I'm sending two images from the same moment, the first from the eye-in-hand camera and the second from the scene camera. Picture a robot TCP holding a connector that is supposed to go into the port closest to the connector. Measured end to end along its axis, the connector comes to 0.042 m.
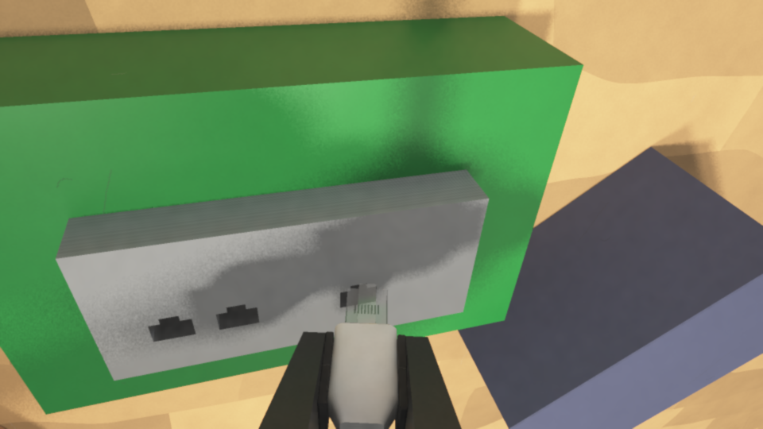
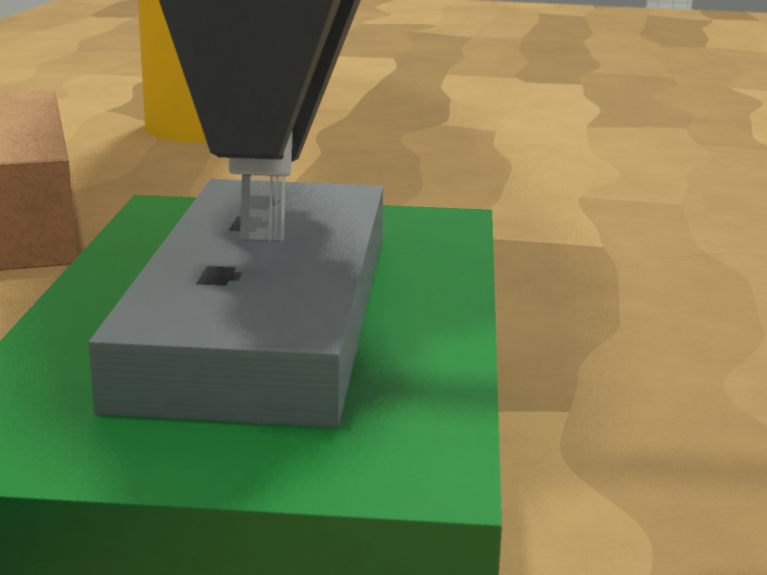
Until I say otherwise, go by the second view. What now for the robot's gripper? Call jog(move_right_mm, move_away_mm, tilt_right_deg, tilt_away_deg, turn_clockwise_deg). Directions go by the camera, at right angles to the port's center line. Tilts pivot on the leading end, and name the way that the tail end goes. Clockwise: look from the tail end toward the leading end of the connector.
jog(-10.0, 2.1, -3, -17, 0)
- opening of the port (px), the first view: (358, 297)
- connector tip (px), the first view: (367, 296)
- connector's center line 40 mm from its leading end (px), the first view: (361, 423)
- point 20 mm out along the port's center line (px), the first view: (375, 346)
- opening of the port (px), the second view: (216, 275)
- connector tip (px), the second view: (258, 240)
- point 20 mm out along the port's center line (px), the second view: (213, 194)
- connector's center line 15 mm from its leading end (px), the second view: (260, 175)
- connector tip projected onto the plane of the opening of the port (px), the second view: (259, 277)
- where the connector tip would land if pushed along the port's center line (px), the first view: (359, 274)
